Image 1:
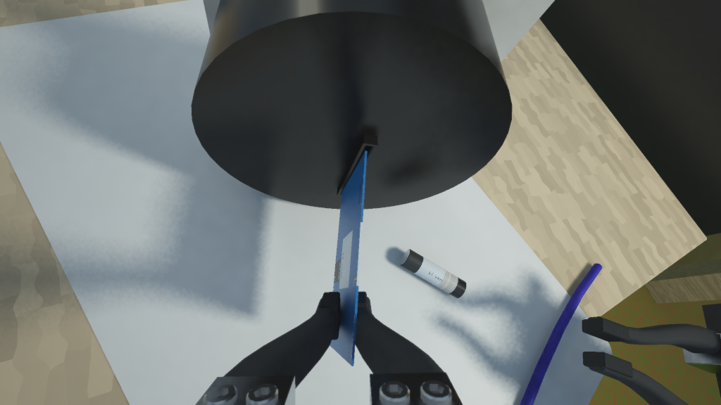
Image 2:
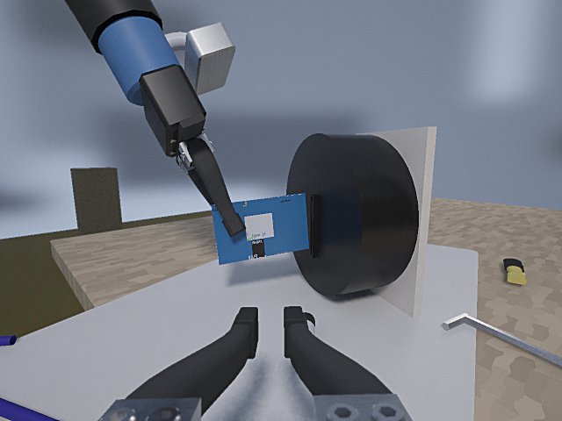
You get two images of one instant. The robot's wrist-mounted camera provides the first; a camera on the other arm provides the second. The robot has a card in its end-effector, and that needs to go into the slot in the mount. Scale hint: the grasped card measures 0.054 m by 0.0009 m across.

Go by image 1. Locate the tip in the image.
(352, 174)

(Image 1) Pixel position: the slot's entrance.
(354, 174)

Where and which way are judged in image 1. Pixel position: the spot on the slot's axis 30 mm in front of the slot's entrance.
(354, 225)

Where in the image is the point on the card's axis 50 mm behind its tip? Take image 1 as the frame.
(344, 269)

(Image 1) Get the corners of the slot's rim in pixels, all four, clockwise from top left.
(366, 146), (372, 147), (345, 195), (340, 194)

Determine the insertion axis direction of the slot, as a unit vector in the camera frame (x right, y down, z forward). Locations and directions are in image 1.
[-0.02, -0.92, 0.40]

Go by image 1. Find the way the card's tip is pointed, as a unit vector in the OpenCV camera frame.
[0.06, -0.94, 0.34]

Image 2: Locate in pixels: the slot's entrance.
(310, 226)

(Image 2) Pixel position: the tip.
(307, 221)

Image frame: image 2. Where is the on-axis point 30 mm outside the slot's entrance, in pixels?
(281, 229)

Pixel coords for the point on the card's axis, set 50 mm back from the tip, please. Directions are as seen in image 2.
(255, 229)

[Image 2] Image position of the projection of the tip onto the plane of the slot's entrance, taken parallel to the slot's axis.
(309, 220)

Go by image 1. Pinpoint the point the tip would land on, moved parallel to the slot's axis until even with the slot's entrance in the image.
(352, 169)

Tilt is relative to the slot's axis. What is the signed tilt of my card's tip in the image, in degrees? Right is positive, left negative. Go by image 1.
4°

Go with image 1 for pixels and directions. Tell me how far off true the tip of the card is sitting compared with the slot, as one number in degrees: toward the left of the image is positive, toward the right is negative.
-4°

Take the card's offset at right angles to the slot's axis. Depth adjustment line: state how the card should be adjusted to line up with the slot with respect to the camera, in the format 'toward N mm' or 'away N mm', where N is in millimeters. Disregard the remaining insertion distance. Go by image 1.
away 5.5 mm

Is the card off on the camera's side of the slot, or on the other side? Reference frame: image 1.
the camera's side

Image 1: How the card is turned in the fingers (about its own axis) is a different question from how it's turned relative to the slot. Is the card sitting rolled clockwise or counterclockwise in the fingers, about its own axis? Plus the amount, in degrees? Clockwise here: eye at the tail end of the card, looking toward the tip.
Clockwise, 14°

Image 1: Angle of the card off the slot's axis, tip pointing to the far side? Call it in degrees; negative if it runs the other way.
-3

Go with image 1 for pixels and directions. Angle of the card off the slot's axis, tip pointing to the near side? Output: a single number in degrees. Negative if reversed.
3
